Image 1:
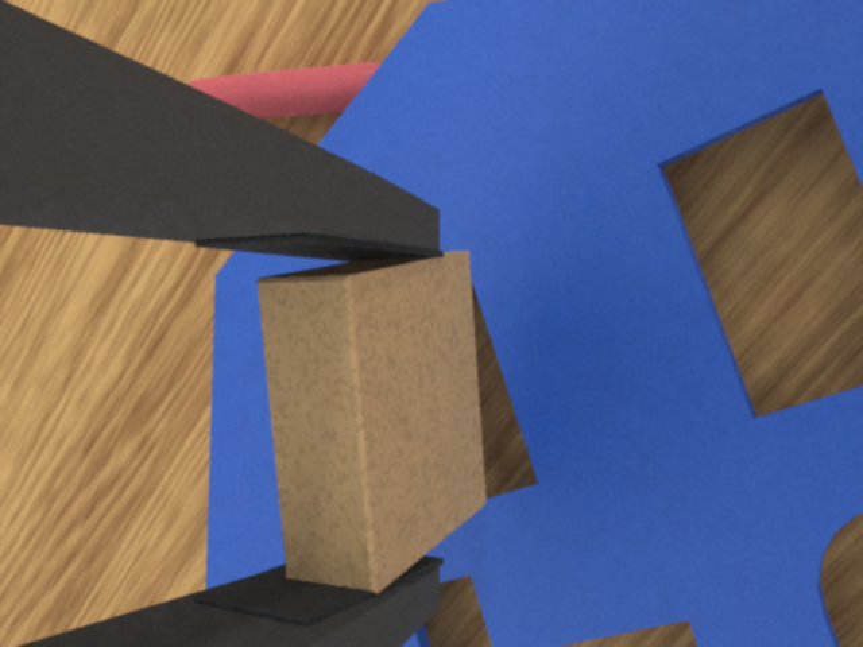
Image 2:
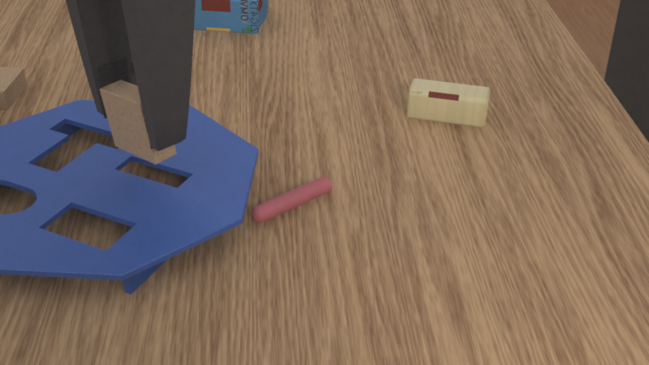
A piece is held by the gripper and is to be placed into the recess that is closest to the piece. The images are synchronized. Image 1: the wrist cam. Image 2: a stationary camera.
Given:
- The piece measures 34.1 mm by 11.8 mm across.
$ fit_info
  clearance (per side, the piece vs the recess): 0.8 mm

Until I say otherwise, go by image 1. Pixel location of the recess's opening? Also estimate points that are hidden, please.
x=462, y=380

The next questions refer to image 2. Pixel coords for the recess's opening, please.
x=153, y=171

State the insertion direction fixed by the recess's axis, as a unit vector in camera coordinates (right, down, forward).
[-0.01, 0.84, 0.55]

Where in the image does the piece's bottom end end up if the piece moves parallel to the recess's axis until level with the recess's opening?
x=148, y=175

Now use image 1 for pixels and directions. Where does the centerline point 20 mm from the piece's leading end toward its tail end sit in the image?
x=363, y=413

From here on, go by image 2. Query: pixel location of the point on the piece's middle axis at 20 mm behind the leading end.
x=135, y=111

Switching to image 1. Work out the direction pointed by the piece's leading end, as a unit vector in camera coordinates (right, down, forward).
[0.45, -0.15, 0.88]

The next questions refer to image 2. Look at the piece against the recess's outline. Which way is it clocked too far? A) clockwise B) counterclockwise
A

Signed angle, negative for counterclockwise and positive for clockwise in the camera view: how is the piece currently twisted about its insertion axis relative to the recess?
20.2°

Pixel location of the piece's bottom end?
x=145, y=150

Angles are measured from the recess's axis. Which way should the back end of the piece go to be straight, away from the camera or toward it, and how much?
Toward the camera, 6.0 degrees.

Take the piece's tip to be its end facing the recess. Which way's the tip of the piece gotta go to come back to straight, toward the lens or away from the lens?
Away

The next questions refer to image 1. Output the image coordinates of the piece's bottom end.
x=439, y=377

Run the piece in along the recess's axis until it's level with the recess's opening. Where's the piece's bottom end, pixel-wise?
x=485, y=373

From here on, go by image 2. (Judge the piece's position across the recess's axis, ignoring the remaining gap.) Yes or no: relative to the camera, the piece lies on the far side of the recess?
No

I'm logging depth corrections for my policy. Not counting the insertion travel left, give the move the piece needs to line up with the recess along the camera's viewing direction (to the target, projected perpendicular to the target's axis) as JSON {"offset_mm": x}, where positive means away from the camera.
{"offset_mm": 3.1}

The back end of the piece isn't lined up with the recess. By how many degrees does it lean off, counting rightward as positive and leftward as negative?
-7.4°

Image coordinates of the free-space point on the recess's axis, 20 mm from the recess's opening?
x=149, y=135

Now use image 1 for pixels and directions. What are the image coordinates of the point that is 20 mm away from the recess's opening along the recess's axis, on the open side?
x=389, y=388

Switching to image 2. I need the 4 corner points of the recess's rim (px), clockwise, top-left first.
x=114, y=169, x=131, y=155, x=193, y=174, x=177, y=187
